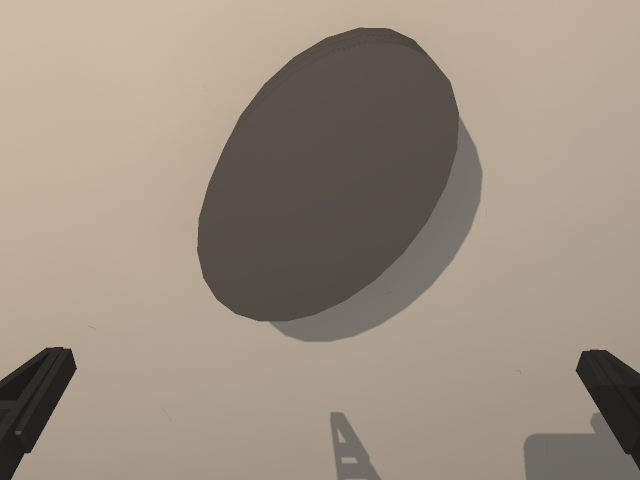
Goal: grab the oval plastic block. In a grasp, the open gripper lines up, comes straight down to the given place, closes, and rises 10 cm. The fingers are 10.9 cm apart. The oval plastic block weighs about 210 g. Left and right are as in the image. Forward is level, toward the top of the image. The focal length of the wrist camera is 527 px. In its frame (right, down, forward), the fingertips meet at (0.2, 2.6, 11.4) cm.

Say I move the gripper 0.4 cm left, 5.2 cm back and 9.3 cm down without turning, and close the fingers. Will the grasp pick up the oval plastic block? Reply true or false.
false

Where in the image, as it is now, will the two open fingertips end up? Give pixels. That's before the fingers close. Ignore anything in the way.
(183, 297) and (443, 298)
